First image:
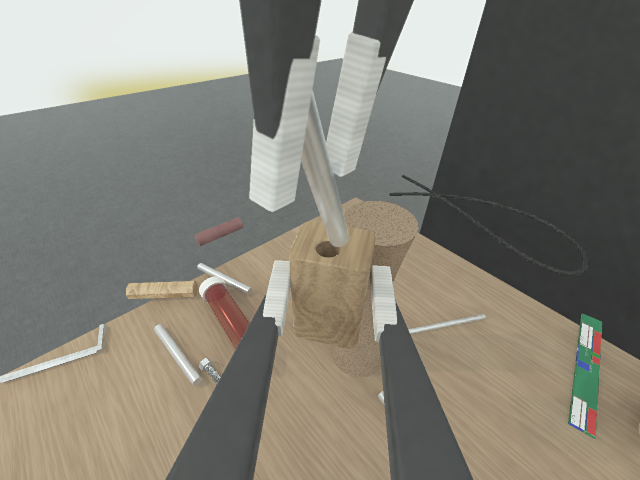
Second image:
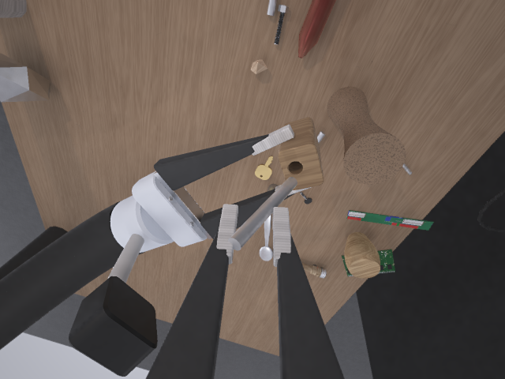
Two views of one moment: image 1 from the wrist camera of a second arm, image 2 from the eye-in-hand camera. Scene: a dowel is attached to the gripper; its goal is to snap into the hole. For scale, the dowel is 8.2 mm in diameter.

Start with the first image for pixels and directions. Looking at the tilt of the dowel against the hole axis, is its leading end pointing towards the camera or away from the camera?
Away
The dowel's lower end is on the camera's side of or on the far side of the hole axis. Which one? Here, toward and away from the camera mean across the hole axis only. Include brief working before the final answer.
The first image: leading end at [339, 238], hole at [328, 247]
The second image: leading end at [292, 181], hole at [295, 168]
Let g be the gap along the axis, d the offset away from the first image's camera, and s the offset to the right in the first image
s ≈ 4.4 mm
In the first image it looks 4.2 mm out along the axis: 0.75 g + 0.66 d - 0.01 s = 4.2
In the second image it looks -2.0 mm across the axis (right is positive): 0.9 d + 0.44 s = -2.0
Solving: g = 9.5 mm, d = -4.4 mm
=> Camera's side
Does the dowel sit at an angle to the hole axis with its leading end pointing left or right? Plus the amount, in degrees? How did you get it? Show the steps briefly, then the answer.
Leading end at [339, 238]
50 mm back along its center line: [310, 143]
If it were straight, that would be at [349, 110]
The difference has a component of 35.2 px left
At about 3.49 px/mm, that's 35.2 / 3.49 = 10.1 mm
Its tail end leans asin(10.1 / 50) = 12° that way, so its leading end points right
=> Right, 12°
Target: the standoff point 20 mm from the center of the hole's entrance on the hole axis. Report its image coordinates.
[329, 210]
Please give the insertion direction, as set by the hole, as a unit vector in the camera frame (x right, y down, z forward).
[-0.02, 0.76, 0.64]
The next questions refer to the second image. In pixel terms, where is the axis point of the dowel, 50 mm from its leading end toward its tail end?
[256, 220]
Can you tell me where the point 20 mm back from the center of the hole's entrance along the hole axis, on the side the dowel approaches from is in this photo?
[295, 182]
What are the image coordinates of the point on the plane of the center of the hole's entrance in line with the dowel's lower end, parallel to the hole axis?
[292, 175]
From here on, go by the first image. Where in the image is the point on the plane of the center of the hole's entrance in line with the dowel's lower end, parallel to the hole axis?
[338, 255]
